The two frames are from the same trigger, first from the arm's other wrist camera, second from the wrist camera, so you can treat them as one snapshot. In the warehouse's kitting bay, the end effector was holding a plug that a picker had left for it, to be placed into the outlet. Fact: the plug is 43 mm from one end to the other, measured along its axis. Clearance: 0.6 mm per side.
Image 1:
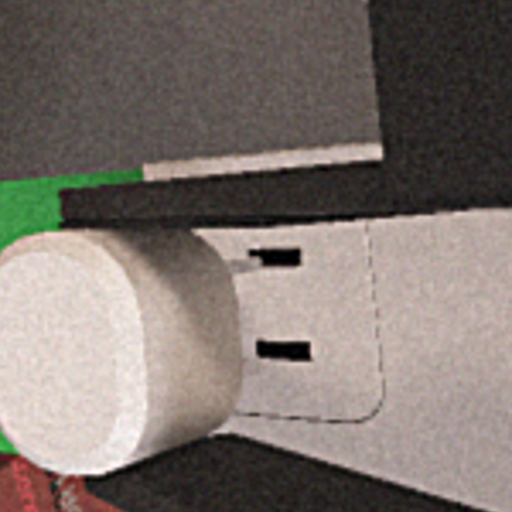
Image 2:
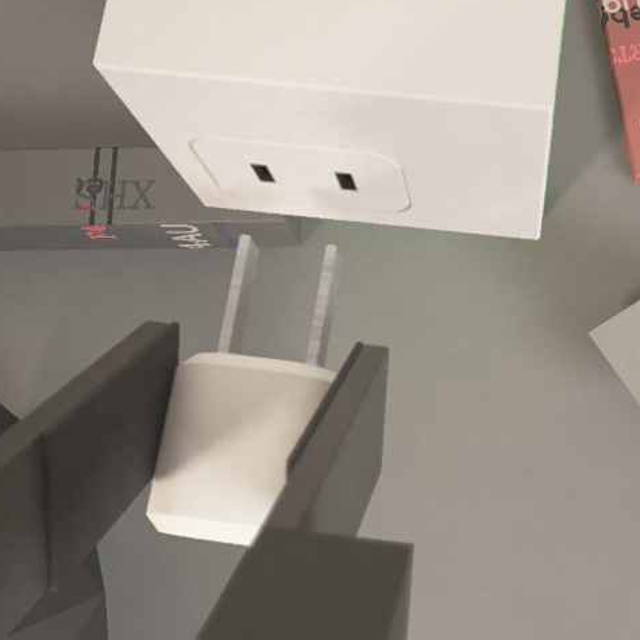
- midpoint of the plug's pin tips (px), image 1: (242, 313)
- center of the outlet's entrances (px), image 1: (278, 304)
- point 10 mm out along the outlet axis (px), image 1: (242, 312)
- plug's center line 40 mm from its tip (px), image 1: (66, 351)
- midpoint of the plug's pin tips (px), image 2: (292, 245)
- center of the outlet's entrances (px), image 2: (304, 177)
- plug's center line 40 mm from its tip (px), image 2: (242, 518)
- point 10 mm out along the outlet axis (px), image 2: (294, 240)
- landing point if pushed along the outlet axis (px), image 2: (304, 176)
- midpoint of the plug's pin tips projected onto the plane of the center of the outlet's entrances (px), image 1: (281, 304)

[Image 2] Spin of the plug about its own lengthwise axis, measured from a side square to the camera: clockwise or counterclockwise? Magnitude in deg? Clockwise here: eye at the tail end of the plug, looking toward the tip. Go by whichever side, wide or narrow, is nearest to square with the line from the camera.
counterclockwise, 14°

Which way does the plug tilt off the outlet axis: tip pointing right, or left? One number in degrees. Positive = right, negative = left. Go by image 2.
1

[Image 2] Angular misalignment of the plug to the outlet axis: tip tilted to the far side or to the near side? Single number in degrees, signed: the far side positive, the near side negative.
1

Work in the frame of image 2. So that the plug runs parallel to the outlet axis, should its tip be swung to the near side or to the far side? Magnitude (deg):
near side, 1°
